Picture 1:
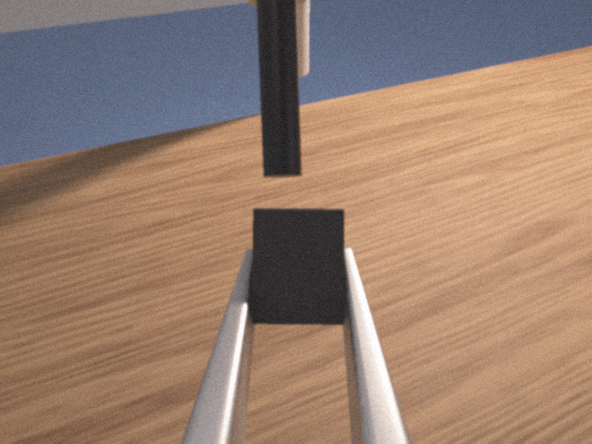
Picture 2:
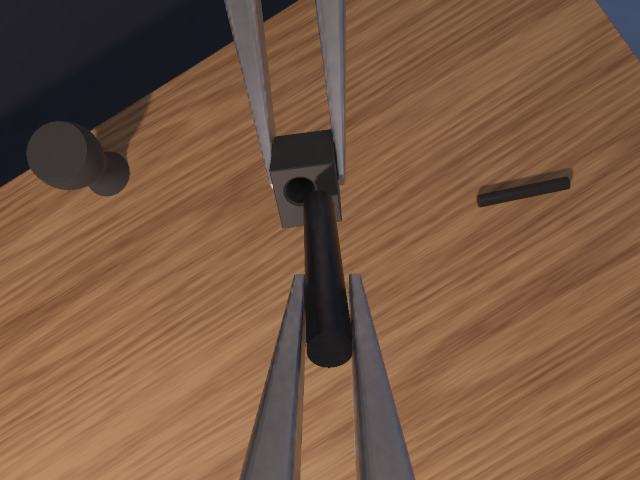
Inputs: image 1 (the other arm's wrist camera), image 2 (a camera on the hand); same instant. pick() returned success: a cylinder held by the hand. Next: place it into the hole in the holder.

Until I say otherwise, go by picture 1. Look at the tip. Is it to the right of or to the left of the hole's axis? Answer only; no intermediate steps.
Left
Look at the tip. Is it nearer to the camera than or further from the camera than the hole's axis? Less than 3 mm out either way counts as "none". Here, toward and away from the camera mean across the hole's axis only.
none
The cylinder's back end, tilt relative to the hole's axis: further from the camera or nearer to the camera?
Nearer
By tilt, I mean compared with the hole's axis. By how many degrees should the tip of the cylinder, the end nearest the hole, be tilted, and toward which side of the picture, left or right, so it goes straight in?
3° to the left
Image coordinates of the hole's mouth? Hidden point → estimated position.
(306, 210)
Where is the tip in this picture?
(282, 176)
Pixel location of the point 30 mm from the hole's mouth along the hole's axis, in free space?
(306, 116)
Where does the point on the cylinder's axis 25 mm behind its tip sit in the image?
(279, 96)
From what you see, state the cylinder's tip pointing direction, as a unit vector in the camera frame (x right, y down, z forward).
[0.04, 1.00, 0.04]
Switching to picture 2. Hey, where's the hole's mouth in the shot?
(300, 191)
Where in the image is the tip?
(318, 204)
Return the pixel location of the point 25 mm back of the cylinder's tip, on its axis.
(321, 235)
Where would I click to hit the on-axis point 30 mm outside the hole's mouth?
(298, 233)
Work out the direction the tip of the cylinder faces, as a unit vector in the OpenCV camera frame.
[-0.05, -0.52, 0.85]
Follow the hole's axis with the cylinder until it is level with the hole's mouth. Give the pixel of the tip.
(318, 190)
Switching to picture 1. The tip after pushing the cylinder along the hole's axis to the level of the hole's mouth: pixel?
(282, 210)
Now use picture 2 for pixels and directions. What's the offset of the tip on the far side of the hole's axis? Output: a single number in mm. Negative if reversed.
-0.8
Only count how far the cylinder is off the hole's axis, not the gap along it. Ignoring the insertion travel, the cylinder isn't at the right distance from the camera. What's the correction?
Move it farther from the camera.
